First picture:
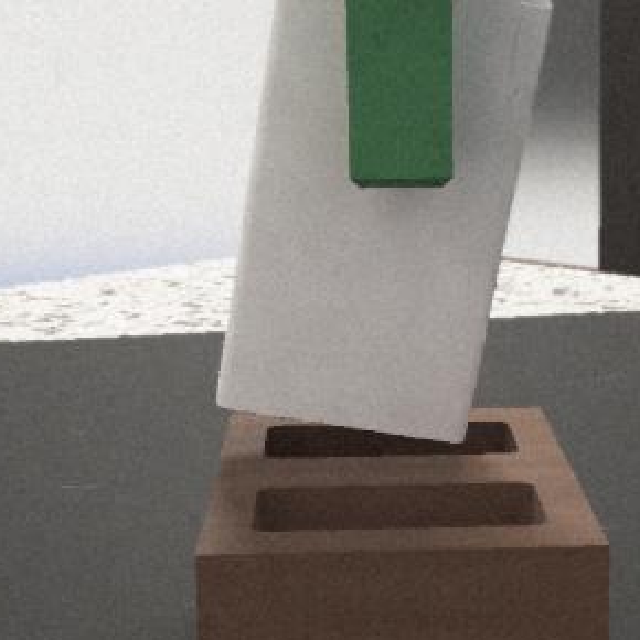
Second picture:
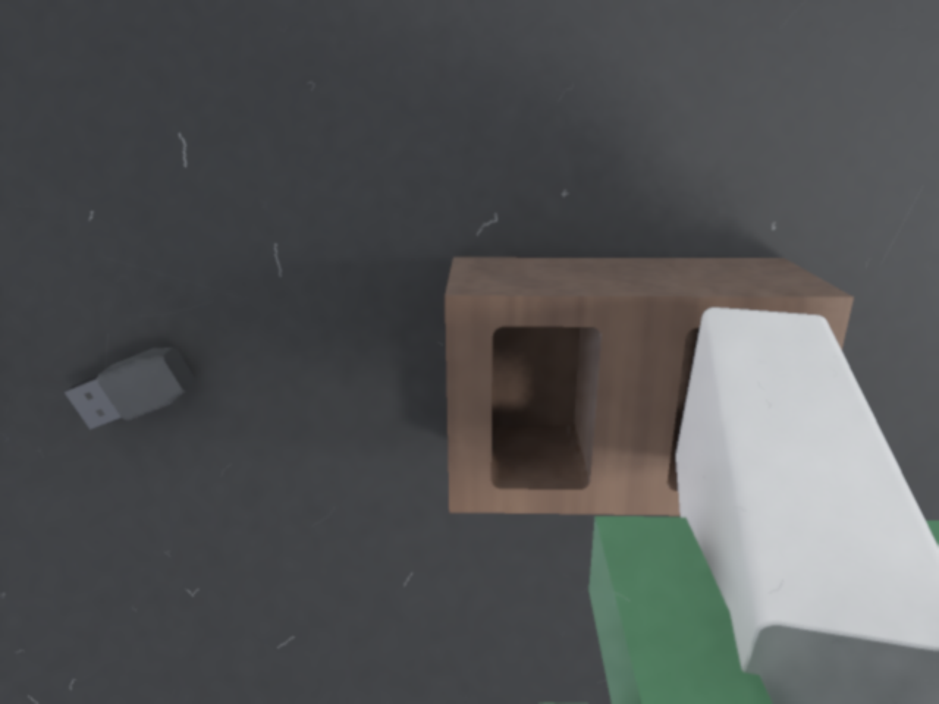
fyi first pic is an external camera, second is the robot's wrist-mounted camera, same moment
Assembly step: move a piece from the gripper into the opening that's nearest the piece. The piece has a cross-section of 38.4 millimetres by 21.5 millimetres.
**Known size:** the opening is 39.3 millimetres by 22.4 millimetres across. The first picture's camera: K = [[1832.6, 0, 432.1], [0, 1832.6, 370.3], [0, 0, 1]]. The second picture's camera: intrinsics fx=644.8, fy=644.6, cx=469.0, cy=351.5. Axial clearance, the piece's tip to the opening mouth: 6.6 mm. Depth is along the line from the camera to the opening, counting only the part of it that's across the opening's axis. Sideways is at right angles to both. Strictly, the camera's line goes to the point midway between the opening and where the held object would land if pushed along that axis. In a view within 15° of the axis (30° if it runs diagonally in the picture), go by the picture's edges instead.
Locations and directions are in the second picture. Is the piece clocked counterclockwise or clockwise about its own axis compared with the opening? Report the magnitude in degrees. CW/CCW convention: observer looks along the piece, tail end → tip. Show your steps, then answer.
Across its tip, its midline runs from (688,390) to (802,401)
Matched to the opening, that would run from (688,390) to (802,401)
So it's rolled about 0°
So: 0°
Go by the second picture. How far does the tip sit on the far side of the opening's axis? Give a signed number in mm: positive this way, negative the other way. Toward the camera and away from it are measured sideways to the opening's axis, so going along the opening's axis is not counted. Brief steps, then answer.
The second picture: tip at (744,395), opening at (728,414)
The first picture: tip at (341,399), opening at (389,438)
Let g be the gap along the axis, d the offset away from the second picture's camera, and s the offset to the right in the second picture
s ≈ 4.8 mm
In the second picture it looks -1.3 mm out along the axis: 0.55 g + 0.83 d - 0.02 s = -1.3
In the first picture it looks 6.3 mm out along the axis: 0.97 g + 0.16 d + 0.17 s = 6.3
Solving: g = 6.6 mm, d = -5.8 mm
So: -5.8
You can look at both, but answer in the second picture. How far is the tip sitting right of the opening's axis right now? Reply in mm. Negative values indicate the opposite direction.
4.8
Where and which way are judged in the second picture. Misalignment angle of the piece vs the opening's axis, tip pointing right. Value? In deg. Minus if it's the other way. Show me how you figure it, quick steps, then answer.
Tip at (744,395)
50 mm back along its center line: (794,609)
If it were straight, that would be at (888,566)
The difference has a component of 101.8 px left
At about 7.87 px/mm, that's 101.8 / 7.87 = 12.9 mm
Its tail end leans asin(12.9 / 50) = 15° that way, so its tip points right
So: 15
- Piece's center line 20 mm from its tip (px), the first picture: (362,280)
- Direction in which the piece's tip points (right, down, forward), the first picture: [-0.18, 0.91, 0.37]
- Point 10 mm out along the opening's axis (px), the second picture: (745,437)
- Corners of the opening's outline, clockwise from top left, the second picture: (687,327), (798,327), (766,492), (665,491)
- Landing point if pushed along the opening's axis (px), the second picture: (733,382)
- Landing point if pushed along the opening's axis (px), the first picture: (342,440)
